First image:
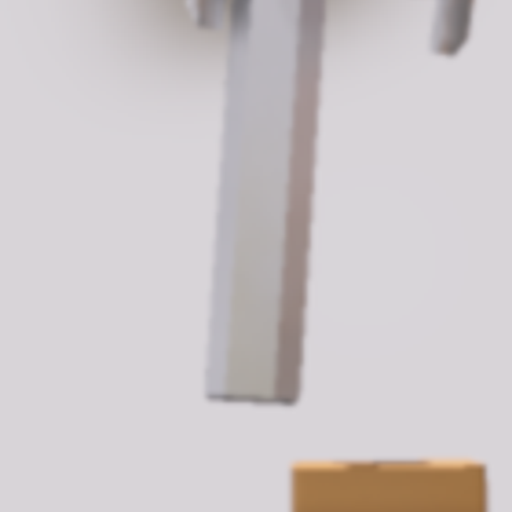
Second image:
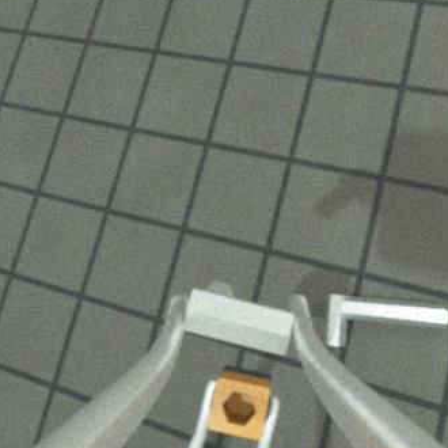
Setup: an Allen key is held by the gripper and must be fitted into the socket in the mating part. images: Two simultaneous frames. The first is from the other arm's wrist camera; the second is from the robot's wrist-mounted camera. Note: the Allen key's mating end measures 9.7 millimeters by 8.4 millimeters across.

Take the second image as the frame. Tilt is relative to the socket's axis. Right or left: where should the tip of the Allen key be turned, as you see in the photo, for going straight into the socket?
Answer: right
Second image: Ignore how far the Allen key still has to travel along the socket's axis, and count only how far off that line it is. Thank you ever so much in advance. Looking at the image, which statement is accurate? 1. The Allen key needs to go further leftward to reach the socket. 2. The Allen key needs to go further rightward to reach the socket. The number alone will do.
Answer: 2
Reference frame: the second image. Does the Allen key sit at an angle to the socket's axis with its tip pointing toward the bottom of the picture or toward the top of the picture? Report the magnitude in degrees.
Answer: Up, 1°
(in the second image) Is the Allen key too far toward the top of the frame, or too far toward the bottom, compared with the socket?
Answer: Too far toward the top
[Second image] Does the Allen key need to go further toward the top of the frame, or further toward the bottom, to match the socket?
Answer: Further toward the bottom
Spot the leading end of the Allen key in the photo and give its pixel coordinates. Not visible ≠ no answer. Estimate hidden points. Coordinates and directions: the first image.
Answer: [251, 403]
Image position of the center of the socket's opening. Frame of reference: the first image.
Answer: [384, 463]
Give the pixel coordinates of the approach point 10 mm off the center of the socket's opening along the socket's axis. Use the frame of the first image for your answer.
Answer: [382, 342]
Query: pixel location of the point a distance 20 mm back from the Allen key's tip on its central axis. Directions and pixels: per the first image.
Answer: [264, 206]
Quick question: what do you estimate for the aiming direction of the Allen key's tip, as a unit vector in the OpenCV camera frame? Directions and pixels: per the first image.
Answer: [-0.06, 0.99, -0.09]
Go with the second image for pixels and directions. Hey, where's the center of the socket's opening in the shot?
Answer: [239, 408]
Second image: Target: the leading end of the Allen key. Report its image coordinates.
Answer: [218, 297]
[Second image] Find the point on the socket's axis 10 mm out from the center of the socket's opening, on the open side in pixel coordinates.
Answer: [236, 417]
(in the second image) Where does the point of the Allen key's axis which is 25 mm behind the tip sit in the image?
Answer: [215, 304]
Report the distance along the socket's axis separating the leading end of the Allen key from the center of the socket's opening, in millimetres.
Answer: 5 mm
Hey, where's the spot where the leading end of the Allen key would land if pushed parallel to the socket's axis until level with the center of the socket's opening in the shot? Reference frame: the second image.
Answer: [220, 296]
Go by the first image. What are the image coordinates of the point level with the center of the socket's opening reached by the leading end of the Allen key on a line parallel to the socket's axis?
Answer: [252, 454]
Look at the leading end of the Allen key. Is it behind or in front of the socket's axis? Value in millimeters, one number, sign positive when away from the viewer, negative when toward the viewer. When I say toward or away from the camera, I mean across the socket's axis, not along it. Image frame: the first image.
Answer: +29
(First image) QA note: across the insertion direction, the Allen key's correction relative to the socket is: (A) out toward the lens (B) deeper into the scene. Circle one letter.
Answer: A
